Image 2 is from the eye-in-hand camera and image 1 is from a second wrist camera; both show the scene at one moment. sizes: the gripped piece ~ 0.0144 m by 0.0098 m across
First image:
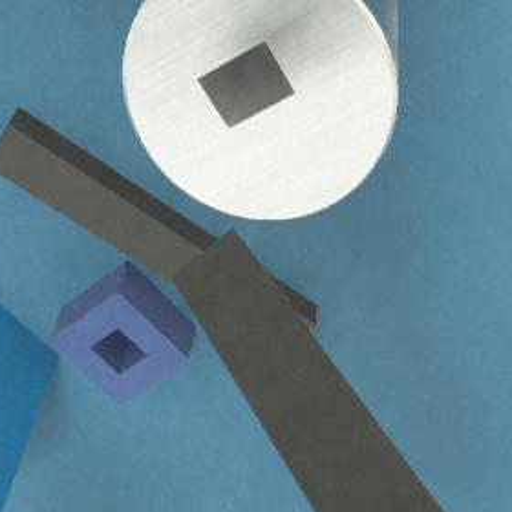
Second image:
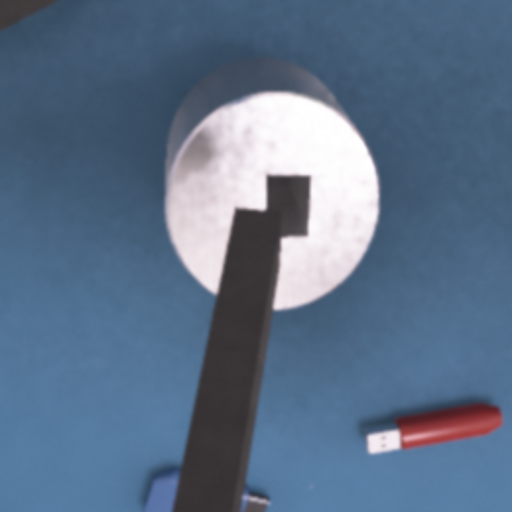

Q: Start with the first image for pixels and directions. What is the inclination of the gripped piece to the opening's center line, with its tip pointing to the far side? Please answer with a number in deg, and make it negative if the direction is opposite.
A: 9
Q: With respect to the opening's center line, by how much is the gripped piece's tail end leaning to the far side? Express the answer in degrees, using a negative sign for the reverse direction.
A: -9
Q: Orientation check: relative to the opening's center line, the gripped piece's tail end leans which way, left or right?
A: right
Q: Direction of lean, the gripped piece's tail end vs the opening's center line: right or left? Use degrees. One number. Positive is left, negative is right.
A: -25
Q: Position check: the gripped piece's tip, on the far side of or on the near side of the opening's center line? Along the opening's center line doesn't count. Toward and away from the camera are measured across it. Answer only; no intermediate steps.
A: far side
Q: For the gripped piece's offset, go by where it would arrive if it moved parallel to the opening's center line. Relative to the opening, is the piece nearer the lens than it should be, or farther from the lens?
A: Farther
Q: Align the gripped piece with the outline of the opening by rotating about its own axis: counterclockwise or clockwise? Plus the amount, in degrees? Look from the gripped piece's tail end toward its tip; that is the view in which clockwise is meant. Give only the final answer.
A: 0°
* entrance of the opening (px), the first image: x=246, y=86
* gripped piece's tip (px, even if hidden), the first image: x=215, y=269
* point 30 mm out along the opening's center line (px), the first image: x=229, y=156
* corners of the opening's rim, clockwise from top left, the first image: x=196, y=79, x=265, y=40, x=295, y=93, x=228, y=129
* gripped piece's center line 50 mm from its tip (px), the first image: x=323, y=428
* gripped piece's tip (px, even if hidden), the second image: x=258, y=234
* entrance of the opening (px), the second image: x=287, y=206
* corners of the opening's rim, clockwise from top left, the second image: x=265, y=174, x=311, y=174, x=308, y=237, x=264, y=238
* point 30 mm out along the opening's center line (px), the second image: x=301, y=247
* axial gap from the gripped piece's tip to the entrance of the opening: 45.6 mm
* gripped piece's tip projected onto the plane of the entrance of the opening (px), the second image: x=244, y=173
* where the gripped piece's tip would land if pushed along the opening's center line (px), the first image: x=241, y=151
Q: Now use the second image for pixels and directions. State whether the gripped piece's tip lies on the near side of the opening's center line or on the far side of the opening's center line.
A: near side
